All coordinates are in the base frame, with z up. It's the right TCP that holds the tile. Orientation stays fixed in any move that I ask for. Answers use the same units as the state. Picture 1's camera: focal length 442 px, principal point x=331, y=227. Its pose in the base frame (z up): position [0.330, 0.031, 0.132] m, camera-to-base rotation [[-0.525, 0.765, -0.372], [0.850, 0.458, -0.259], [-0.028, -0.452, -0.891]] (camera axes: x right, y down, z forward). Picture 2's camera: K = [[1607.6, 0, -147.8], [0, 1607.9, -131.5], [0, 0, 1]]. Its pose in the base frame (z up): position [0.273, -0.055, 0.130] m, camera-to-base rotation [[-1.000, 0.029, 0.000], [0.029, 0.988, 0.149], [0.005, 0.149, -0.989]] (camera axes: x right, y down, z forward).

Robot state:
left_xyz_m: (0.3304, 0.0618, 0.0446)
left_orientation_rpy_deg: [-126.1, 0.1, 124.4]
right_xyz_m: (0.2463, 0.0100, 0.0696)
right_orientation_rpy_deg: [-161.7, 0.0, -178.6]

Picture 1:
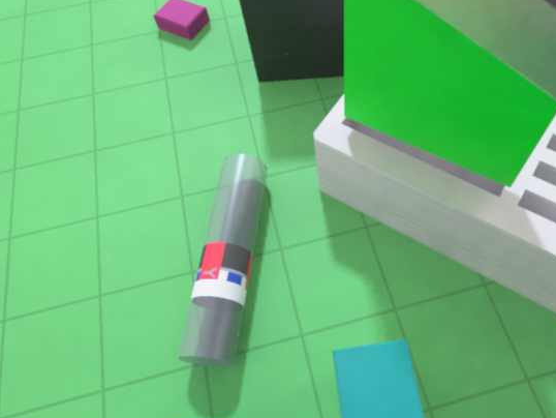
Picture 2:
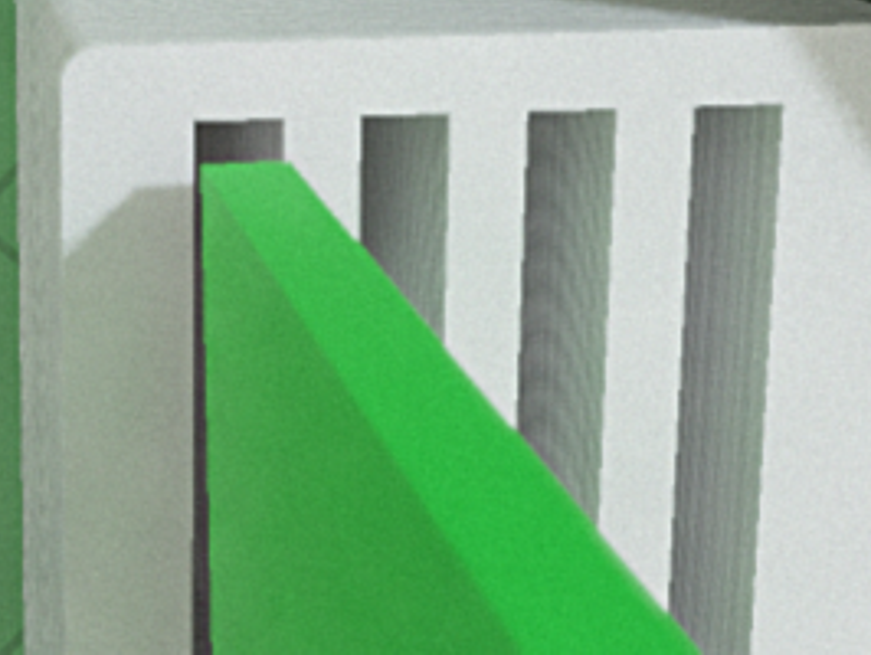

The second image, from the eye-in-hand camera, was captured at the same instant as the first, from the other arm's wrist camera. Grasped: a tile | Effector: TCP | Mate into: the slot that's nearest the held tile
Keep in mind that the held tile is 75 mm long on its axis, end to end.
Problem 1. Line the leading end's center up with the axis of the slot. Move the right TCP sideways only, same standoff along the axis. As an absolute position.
(0.2463, 0.0086, 0.0696)
